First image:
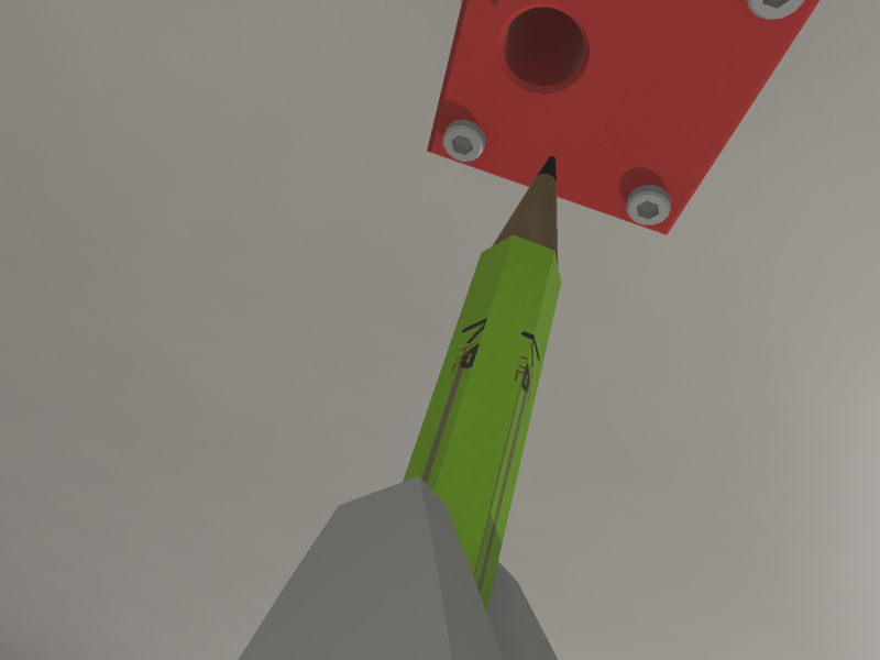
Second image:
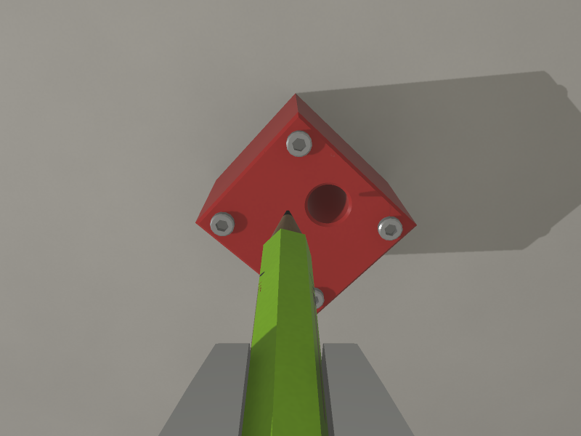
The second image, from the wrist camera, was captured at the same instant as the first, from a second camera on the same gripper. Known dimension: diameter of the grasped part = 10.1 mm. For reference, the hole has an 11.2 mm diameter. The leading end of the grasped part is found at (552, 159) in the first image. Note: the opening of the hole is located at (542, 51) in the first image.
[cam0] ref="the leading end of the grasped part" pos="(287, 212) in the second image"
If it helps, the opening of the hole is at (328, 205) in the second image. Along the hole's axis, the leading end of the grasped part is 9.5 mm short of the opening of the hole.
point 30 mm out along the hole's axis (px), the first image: (494, 183)
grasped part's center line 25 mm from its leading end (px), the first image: (516, 285)
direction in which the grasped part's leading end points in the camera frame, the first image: [0.27, -0.73, 0.62]
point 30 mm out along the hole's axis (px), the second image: (340, 254)
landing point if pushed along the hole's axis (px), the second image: (287, 199)
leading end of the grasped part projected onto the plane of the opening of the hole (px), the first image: (562, 121)
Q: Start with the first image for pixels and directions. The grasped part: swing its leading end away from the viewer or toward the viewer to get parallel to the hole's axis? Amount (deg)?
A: 0.3 degrees away
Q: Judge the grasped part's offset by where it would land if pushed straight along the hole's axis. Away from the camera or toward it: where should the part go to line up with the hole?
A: Toward it
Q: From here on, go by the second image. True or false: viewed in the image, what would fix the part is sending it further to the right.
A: True
